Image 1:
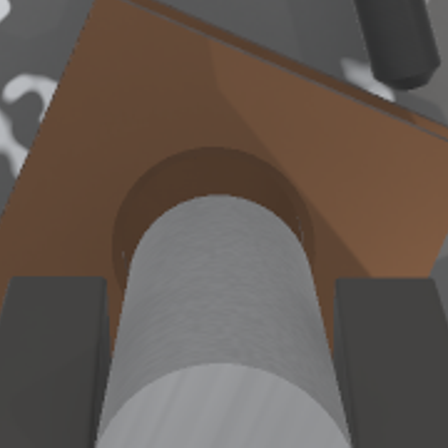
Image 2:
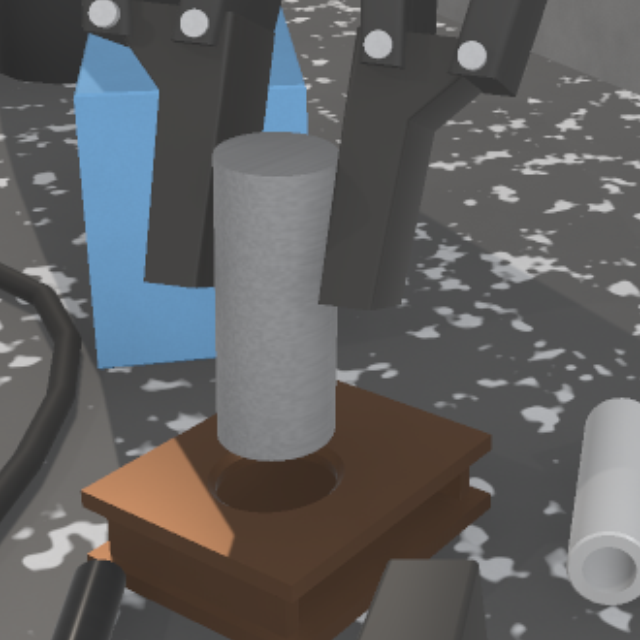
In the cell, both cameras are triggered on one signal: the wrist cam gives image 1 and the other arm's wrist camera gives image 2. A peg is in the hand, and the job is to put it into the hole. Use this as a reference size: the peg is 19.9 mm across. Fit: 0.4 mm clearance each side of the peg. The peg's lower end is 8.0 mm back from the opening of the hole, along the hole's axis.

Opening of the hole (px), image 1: (213, 248)
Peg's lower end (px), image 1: (220, 286)
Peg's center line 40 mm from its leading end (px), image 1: (222, 436)
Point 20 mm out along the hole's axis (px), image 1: (223, 307)
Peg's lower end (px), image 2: (276, 428)
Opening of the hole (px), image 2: (276, 474)
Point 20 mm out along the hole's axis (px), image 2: (272, 372)
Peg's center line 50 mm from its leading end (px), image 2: (277, 161)
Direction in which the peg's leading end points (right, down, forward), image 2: [-0.09, 0.93, 0.35]
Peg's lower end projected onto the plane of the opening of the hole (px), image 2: (278, 468)
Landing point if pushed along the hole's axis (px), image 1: (216, 264)
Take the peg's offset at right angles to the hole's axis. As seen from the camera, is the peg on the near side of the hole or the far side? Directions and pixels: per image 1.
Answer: far
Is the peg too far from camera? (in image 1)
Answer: Yes
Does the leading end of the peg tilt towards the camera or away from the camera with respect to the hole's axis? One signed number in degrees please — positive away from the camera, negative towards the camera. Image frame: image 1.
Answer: +2
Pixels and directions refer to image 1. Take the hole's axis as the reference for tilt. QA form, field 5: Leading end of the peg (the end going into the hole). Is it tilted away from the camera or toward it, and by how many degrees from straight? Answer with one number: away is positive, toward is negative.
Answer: 2°
